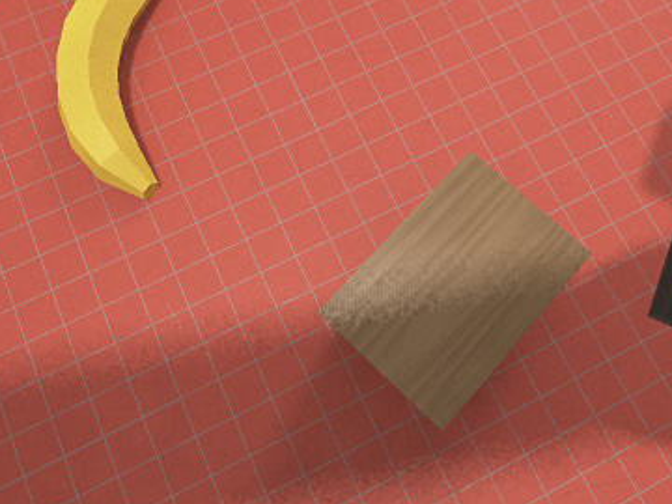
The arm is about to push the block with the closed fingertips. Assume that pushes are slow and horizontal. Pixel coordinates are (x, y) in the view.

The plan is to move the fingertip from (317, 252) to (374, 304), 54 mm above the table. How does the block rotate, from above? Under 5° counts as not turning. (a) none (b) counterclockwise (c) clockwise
b
